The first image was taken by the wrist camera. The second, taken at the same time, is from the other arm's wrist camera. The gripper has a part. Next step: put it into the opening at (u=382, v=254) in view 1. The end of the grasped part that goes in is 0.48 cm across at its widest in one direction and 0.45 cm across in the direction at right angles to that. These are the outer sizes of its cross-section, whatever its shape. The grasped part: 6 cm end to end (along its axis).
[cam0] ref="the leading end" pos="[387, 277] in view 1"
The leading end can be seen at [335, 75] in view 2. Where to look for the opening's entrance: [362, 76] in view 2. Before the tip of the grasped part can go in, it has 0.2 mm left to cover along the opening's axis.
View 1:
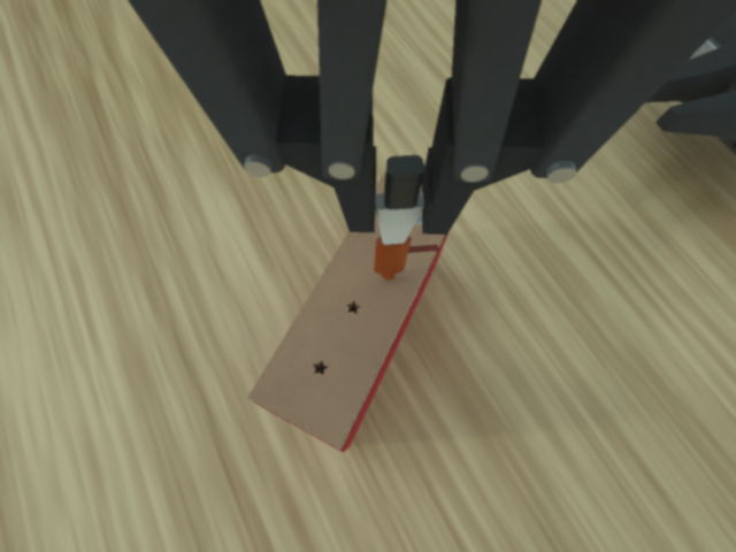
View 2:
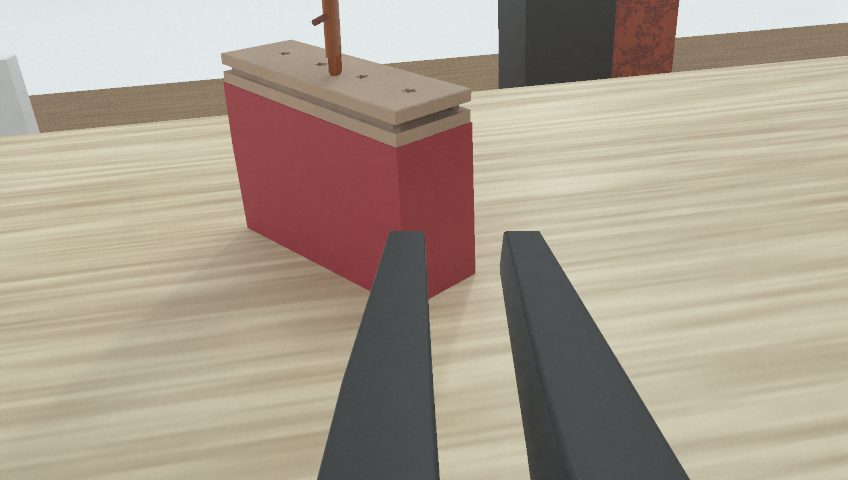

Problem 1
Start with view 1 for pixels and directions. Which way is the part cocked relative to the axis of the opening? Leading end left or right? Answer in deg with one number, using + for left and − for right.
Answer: 0
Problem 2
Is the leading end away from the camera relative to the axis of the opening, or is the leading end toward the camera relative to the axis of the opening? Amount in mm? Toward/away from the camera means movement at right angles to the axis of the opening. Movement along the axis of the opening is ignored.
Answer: toward, 9 mm
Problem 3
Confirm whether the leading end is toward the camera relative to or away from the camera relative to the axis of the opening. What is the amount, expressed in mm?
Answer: toward, 9 mm
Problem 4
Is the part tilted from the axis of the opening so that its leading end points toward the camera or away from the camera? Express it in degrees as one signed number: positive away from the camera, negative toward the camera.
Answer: 0
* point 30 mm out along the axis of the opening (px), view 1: [387, 208]
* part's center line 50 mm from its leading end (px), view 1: [401, 193]
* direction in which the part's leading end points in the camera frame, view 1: [-0.02, 0.41, 0.91]
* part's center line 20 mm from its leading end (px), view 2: [331, 14]
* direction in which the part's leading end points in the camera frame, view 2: [0.01, 0.88, 0.48]
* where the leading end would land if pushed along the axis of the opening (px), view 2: [335, 75]
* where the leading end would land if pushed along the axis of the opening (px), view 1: [387, 277]
